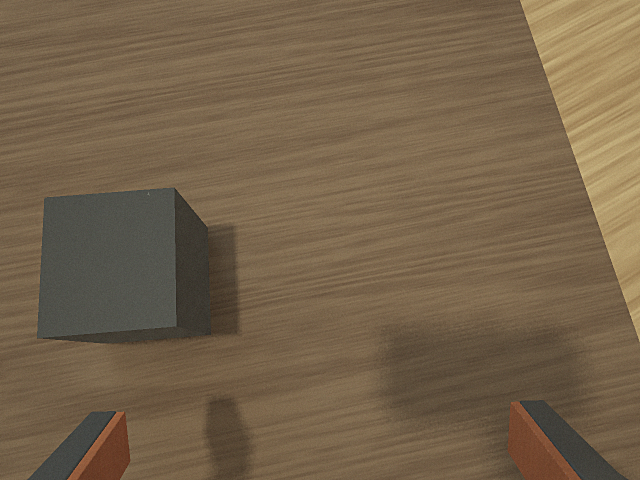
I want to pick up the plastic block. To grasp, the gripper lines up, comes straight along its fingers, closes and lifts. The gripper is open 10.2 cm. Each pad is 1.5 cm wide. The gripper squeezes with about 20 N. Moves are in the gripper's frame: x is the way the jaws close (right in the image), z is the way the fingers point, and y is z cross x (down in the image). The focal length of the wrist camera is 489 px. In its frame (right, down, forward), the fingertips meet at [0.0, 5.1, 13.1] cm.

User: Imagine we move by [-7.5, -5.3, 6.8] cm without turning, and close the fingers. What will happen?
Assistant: It's held firmly, and lifts cleanly.
